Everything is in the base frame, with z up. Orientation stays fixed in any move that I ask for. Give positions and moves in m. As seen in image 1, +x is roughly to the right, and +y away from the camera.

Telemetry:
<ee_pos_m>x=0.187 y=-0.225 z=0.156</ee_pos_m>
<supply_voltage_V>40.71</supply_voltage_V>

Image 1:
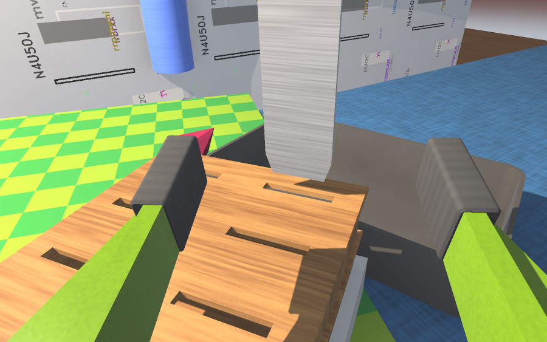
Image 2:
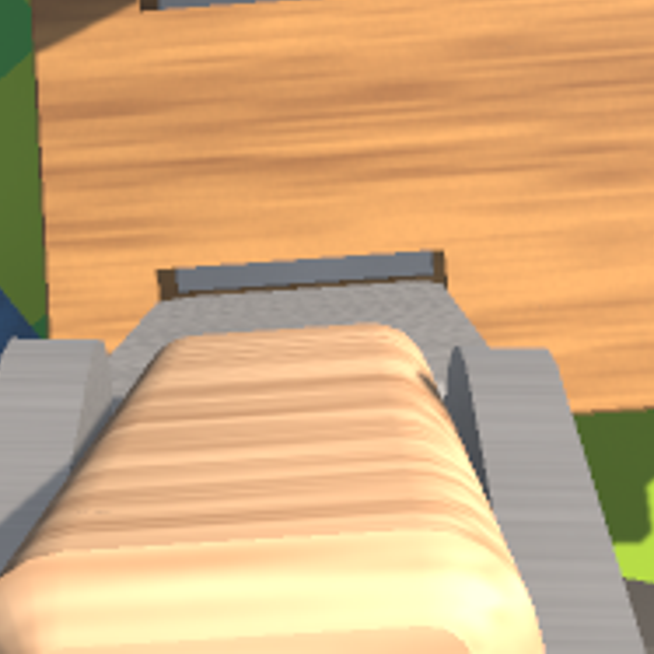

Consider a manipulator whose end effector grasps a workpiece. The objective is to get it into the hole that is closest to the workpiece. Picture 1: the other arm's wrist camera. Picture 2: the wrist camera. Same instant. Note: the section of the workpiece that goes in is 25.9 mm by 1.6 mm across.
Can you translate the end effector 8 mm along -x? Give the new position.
x=0.179 y=-0.225 z=0.156
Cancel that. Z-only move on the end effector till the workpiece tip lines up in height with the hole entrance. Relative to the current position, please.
x=0.000 y=0.000 z=-0.007
